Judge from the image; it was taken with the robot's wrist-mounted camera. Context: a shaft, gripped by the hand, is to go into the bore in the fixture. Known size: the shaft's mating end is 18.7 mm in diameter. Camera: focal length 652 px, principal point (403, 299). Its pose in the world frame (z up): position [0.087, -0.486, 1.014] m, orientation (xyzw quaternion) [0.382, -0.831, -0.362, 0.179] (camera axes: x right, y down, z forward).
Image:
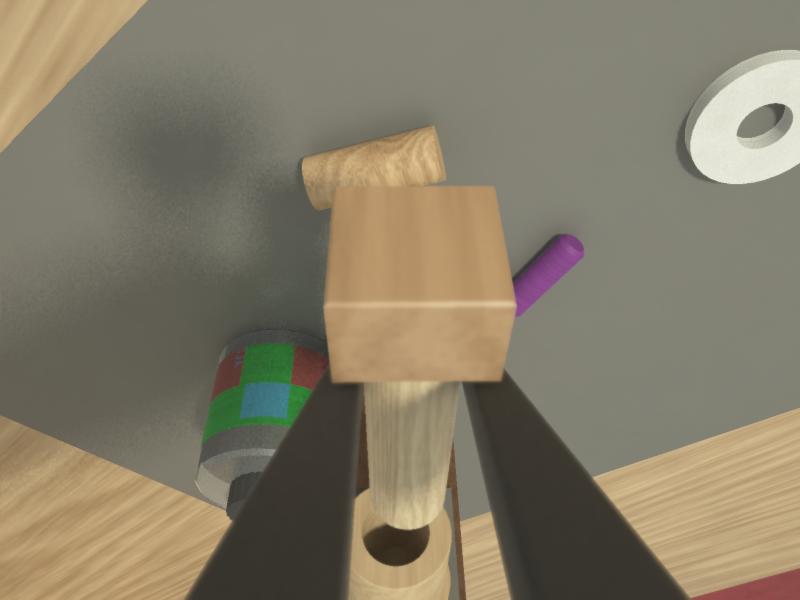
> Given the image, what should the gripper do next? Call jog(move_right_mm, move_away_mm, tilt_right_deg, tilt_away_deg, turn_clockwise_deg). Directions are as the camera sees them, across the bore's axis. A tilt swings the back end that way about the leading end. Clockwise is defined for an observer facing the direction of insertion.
jog(-2.8, 1.7, 0, 0, 0)
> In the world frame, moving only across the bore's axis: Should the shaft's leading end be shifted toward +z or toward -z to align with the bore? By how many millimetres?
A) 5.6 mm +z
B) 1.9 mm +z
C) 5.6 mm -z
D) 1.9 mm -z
D
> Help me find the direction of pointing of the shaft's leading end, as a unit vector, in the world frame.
[-0.76, 0.65, 0.00]
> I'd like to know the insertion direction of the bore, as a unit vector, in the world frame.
[-0.76, 0.65, 0.00]
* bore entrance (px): (395, 532)
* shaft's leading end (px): (407, 493)
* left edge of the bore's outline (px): (362, 531)
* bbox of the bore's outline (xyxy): [362, 500, 429, 566]
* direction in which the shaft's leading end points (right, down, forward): [-0.01, 0.67, 0.74]
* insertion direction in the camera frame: [-0.01, 0.67, 0.74]
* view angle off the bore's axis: 23 degrees
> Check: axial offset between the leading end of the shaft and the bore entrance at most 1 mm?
no
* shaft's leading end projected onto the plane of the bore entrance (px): (405, 538)
